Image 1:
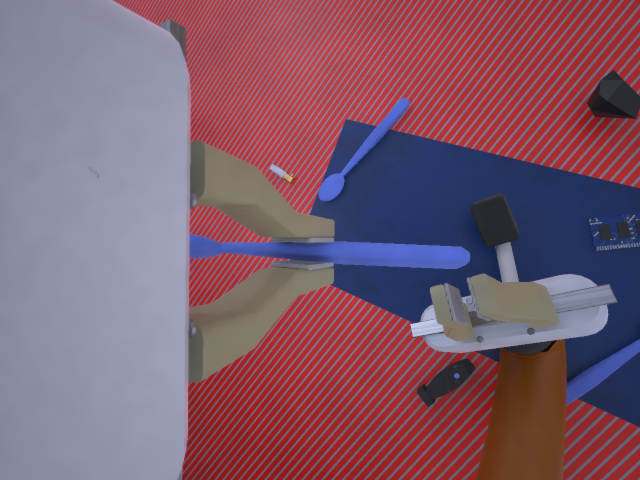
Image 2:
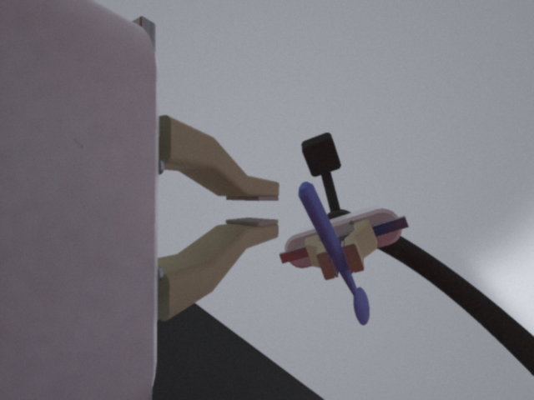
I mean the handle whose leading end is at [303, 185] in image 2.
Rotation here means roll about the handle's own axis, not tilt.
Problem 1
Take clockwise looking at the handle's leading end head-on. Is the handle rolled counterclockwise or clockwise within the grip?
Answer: clockwise
